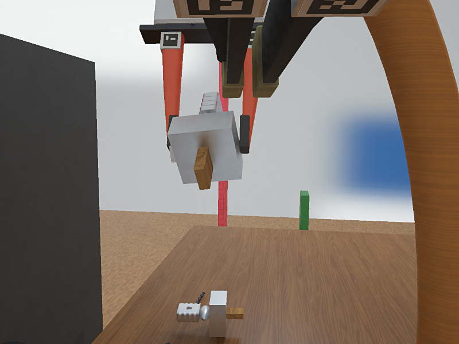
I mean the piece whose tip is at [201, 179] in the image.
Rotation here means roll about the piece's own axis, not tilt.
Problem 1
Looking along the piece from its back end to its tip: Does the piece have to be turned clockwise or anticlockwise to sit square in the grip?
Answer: Anticlockwise

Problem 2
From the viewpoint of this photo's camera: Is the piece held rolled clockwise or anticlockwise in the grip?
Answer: Anticlockwise

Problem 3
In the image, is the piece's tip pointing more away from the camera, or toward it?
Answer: Toward
